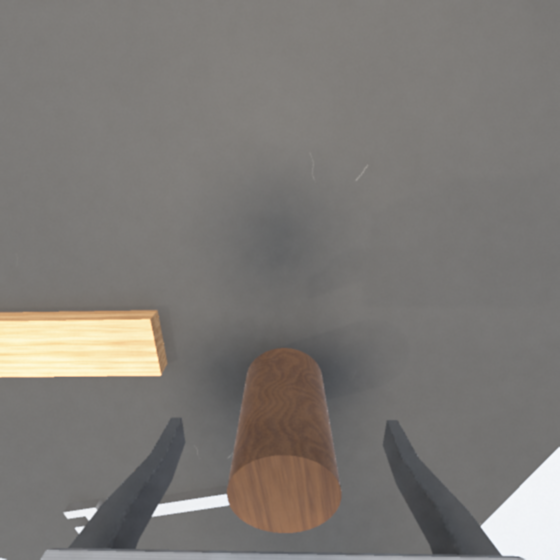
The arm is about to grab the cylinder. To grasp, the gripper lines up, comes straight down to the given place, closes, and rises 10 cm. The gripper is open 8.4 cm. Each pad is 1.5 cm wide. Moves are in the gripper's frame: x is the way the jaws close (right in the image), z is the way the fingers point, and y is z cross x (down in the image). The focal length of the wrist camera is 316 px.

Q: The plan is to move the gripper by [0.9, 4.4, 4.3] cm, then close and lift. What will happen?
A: It's held firmly, and lifts cleanly.

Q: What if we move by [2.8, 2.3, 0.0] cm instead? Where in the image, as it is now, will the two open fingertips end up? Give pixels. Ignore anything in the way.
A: [251, 470] and [440, 473]

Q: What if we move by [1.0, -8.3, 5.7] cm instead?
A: [219, 208] and [392, 208]

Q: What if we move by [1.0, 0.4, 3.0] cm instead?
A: [222, 388] and [386, 389]

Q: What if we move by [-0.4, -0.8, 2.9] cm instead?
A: [191, 370] and [361, 371]
